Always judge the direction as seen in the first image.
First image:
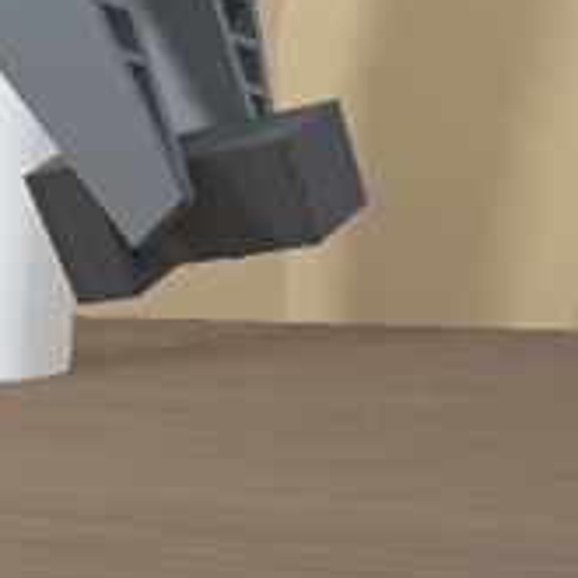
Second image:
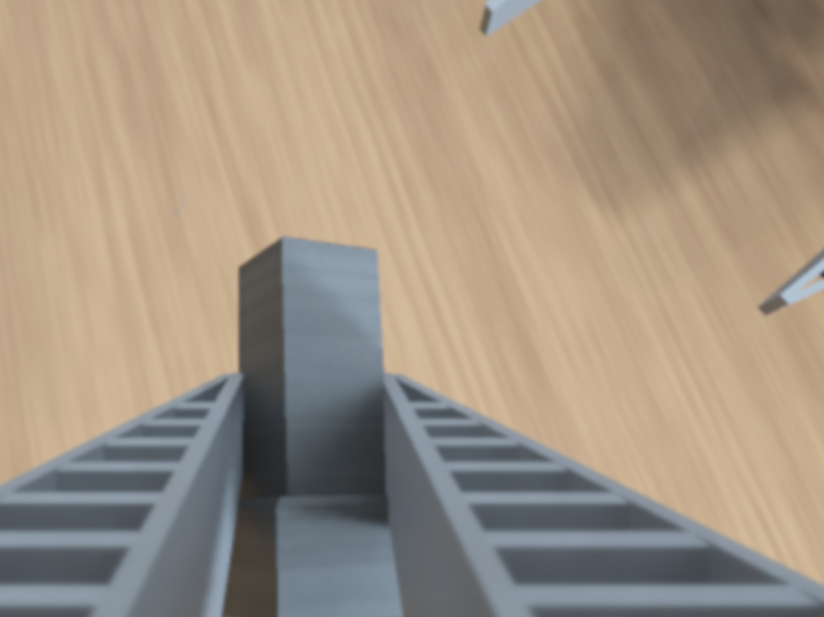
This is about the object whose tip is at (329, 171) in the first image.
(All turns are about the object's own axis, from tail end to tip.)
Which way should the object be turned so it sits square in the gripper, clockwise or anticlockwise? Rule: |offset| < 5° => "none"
Clockwise

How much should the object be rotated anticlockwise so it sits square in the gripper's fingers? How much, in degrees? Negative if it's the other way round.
-28
